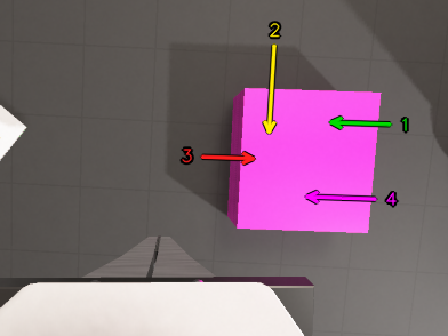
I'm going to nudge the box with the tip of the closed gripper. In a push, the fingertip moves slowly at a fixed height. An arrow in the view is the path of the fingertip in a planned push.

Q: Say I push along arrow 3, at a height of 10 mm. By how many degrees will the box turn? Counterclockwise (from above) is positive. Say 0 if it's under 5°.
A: 0
